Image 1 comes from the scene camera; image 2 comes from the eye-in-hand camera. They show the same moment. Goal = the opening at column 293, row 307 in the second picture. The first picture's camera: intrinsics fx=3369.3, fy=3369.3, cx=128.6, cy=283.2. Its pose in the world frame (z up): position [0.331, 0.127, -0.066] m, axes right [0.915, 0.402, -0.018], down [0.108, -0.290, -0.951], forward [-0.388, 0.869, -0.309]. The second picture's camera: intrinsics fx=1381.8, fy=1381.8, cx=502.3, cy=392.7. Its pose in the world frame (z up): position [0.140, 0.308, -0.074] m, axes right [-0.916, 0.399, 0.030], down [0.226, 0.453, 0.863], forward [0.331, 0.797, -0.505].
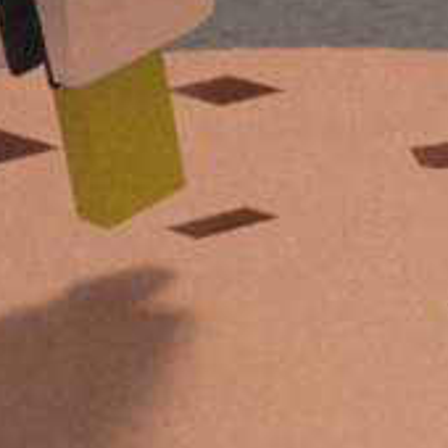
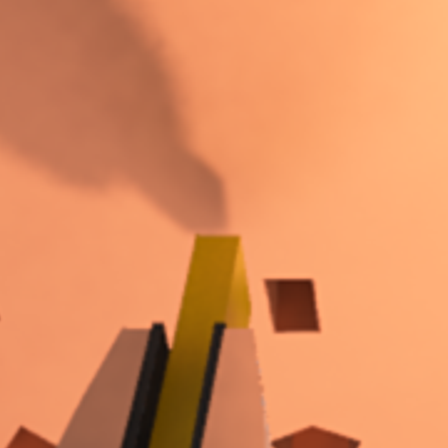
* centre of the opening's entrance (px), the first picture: (221, 221)
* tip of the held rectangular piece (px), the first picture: (132, 202)
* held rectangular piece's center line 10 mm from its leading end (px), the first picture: (114, 106)
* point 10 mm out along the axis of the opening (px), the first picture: (220, 122)
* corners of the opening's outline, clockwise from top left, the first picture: (162, 227), (244, 205), (279, 216), (198, 238)
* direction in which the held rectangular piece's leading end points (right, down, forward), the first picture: [0.17, 0.87, 0.46]
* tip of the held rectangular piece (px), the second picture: (224, 272)
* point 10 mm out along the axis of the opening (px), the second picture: (288, 383)
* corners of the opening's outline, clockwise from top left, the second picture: (264, 279), (312, 279), (319, 332), (274, 333)
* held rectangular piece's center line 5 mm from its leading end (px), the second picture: (218, 306)
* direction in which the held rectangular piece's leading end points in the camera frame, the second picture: [-0.01, -0.73, 0.69]
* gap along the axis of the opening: 6 mm
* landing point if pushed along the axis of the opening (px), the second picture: (228, 222)
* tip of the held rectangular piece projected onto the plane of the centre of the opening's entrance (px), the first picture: (133, 267)

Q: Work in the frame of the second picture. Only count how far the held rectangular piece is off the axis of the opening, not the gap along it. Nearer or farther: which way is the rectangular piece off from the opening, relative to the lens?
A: Nearer

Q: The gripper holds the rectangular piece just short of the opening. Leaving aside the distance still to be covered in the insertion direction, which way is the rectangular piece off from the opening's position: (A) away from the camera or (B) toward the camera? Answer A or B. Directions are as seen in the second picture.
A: B

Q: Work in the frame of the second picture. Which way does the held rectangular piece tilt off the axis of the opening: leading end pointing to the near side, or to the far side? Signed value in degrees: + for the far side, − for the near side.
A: 13

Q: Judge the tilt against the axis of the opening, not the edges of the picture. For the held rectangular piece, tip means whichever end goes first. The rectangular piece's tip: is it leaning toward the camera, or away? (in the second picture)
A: away

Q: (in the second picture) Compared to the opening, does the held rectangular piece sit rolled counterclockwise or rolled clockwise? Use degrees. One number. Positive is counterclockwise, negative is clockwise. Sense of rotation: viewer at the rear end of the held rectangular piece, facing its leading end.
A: 1

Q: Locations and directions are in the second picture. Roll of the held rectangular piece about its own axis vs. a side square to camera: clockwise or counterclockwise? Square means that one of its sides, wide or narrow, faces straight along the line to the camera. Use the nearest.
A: counterclockwise
